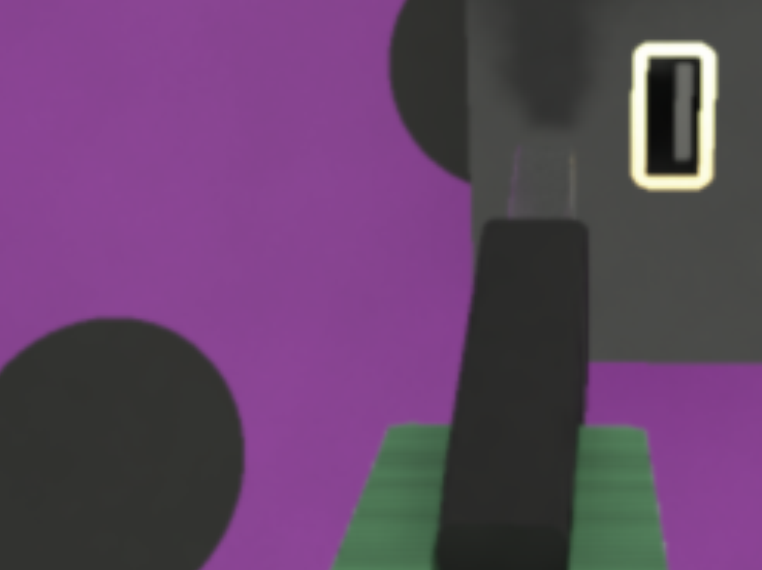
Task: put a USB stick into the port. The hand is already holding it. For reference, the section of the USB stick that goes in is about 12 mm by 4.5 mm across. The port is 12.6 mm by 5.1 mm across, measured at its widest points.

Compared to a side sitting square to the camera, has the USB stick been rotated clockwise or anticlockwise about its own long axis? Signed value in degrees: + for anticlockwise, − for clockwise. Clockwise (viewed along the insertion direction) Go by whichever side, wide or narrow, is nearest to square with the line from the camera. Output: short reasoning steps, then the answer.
Across its tip, its midline runs from (518, 206) to (574, 207)
Square to the camera, that would run from (518, 204) to (573, 209)
So it's rolled about 5° anticlockwise
Answer: 5
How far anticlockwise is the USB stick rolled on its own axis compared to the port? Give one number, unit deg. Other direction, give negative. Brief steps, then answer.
Across its tip, its midline runs from (518, 206) to (574, 207)
Matched to the port, that would run from (518, 206) to (574, 207)
So it's rolled about 0°
Answer: 0
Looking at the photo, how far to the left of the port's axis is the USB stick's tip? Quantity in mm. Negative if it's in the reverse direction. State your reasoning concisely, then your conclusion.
Tip at (546, 207), port at (673, 116)
Gap along the axis ≈ 13.9 mm
Pushed straight in, it lands at (555, 116)
Its miss has a component of 117.3 px to the left
Scale that way ≈ 11.4 px/mm
Offset = 117.3 / 11.4 = 10.3 mm
Answer: 10.3
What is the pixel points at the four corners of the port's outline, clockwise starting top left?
(645, 53), (703, 54), (700, 178), (643, 177)
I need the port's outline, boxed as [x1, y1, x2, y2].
[643, 53, 703, 178]
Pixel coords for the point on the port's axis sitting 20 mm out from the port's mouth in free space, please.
(674, 253)
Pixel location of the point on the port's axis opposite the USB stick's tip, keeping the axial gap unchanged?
(673, 207)
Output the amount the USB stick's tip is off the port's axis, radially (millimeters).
10.3
